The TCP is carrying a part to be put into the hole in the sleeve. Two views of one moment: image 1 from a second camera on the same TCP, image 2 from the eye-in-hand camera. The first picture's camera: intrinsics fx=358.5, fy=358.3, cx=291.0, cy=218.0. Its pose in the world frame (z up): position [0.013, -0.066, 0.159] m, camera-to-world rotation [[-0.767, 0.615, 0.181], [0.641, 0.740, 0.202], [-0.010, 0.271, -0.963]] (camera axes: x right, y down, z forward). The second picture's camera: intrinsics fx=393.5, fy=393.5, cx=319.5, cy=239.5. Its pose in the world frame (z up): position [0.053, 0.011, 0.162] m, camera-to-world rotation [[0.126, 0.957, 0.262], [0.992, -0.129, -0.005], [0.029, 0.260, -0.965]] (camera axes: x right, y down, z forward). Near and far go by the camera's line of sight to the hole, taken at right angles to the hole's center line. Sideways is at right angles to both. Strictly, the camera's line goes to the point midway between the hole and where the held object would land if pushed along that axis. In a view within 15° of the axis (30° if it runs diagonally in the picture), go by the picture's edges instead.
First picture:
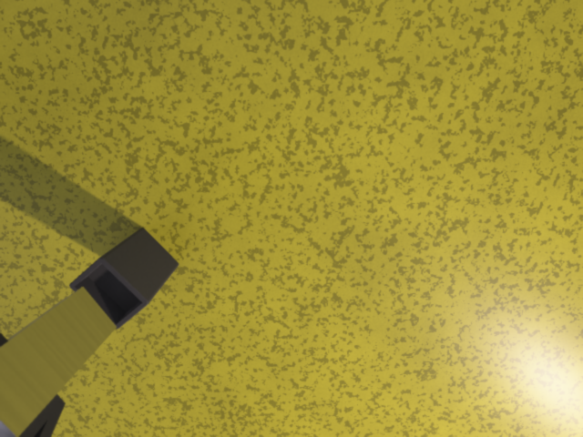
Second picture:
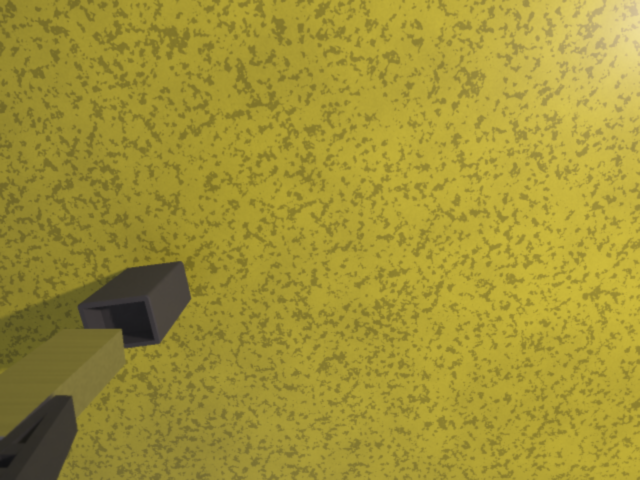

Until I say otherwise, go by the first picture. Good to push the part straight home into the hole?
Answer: No. Twist the part 7° anticlockwise, as seen from its tail end. Then guide it straight in.
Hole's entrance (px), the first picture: (108, 294)
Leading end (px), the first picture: (87, 315)
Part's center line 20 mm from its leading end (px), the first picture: (47, 350)
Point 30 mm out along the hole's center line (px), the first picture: (57, 342)
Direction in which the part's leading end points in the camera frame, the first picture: [0.00, -0.23, 0.97]
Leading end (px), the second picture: (95, 346)
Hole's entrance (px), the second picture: (119, 324)
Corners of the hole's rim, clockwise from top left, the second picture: (82, 308), (144, 300), (154, 340), (94, 348)
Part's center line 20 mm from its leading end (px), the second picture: (51, 385)
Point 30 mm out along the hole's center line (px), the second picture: (67, 376)
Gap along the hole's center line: 15.6 mm
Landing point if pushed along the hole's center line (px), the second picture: (118, 322)
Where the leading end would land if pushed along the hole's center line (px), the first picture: (110, 293)
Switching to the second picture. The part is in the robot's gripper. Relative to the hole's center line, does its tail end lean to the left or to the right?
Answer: Left
